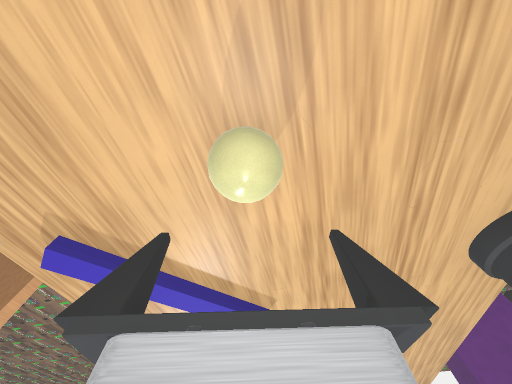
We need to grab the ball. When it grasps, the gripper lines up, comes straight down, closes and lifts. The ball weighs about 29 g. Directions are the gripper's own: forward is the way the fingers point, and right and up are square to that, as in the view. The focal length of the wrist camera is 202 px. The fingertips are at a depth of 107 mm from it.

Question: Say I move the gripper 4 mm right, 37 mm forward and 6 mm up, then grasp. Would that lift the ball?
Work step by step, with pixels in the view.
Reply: Open fingertips: [191, 188] and [318, 186]
Their height above the table: 20 mm
Way in: clear.
The fingers overlap it by 20 mm from their tips.
They only catch its edge, so the first finger pushes it aside.
Answer: No
